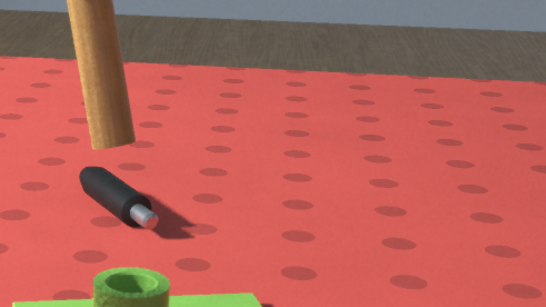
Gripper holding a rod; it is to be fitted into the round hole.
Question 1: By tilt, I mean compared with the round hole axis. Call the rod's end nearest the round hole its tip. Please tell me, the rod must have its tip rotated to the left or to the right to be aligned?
To the left.
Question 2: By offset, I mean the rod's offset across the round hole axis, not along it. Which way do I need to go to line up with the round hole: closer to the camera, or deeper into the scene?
Closer to the camera.
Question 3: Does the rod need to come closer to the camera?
Yes.
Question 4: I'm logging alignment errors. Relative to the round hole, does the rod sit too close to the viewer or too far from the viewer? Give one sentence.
It sits too far from the viewer.
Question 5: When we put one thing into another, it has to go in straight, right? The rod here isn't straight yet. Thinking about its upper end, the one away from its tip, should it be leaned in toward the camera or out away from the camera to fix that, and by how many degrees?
In toward the camera, 10 degrees.
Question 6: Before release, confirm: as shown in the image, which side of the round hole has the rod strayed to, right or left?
Left
